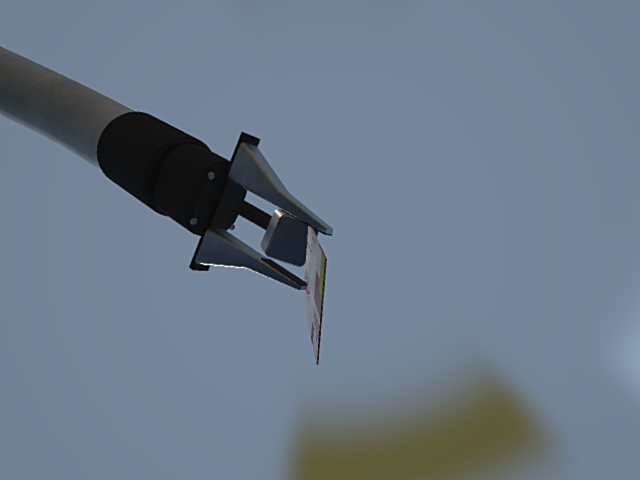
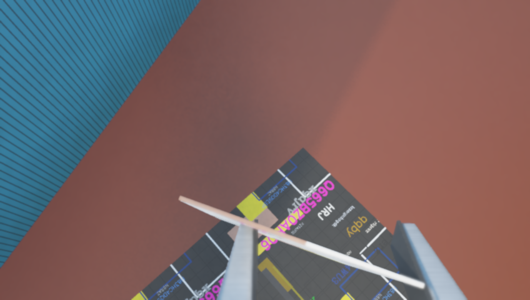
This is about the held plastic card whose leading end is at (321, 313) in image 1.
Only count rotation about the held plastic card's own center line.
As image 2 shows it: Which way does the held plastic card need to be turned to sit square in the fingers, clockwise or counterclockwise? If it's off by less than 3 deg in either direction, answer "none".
counterclockwise

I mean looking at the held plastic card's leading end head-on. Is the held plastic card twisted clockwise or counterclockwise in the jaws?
counterclockwise

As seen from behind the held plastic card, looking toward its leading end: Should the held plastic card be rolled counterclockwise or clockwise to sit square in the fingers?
counterclockwise

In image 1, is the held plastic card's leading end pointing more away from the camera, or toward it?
toward
